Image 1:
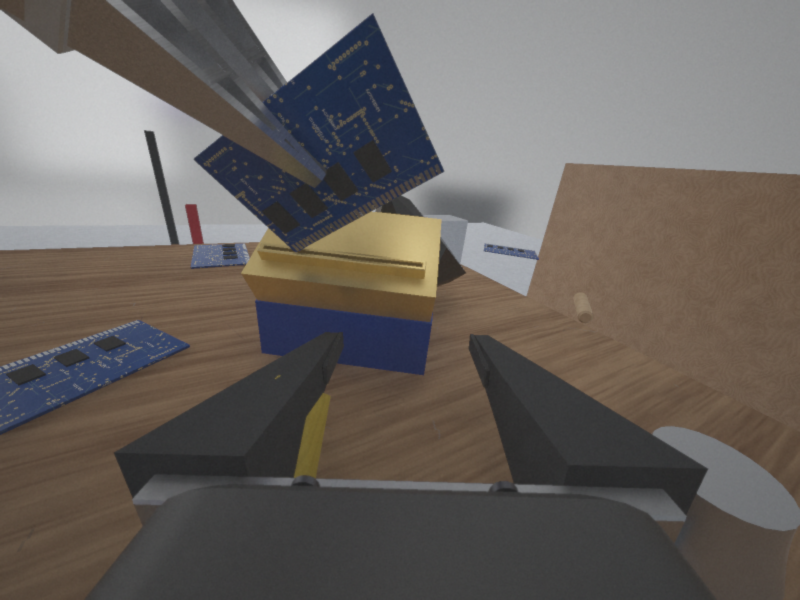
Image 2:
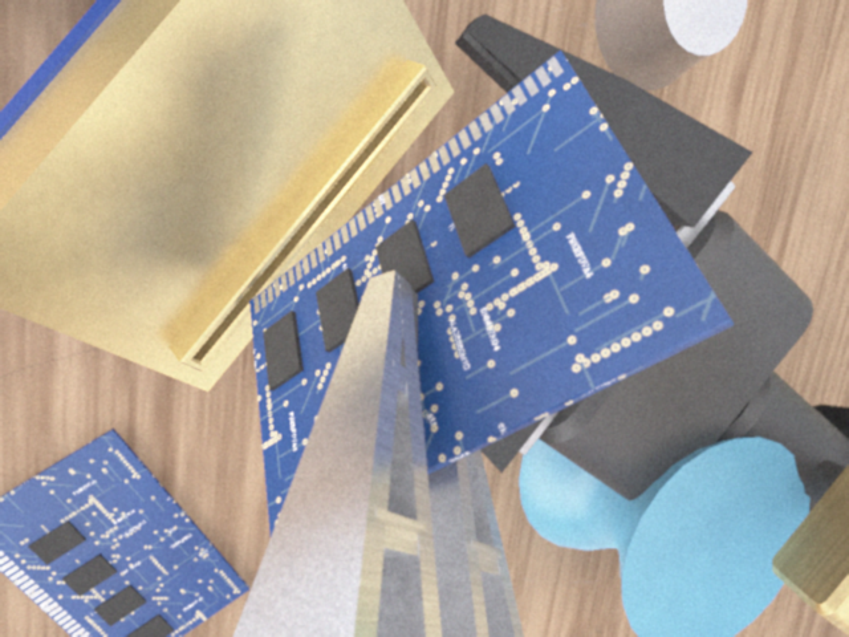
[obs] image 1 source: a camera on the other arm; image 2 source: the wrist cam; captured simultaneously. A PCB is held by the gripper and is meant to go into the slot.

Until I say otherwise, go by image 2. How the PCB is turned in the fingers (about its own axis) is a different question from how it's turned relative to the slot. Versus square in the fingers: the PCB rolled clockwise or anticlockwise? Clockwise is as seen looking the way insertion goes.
Anticlockwise
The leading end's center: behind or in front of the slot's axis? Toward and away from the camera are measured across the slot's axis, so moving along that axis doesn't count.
In front
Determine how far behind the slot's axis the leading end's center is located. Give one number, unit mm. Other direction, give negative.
-4.4
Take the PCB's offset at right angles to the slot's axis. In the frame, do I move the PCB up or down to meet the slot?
down
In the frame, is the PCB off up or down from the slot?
up
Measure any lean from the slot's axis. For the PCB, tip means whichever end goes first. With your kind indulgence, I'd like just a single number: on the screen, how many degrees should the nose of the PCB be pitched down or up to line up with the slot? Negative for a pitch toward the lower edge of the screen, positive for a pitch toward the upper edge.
-31°
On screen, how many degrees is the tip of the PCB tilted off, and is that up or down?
31°, up
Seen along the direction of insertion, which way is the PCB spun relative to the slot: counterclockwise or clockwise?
It's spun counterclockwise.
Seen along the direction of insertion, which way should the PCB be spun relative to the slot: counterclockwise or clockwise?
It should be spun clockwise.
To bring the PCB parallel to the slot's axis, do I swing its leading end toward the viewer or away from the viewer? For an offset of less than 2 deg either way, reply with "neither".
Toward
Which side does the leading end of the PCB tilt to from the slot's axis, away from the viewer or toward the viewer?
Away
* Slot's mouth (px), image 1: (341, 255)
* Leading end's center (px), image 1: (362, 215)
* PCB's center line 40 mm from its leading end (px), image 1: (287, 116)
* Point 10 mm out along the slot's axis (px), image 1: (338, 237)
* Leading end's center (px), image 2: (383, 197)
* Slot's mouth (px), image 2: (313, 220)
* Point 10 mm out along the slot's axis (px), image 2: (342, 240)
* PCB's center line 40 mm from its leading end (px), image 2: (442, 413)
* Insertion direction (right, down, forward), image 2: [-0.64, -0.48, 0.60]
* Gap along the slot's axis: 17.7 mm
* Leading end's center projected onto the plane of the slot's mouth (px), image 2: (326, 163)
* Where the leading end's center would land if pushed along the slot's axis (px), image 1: (365, 248)
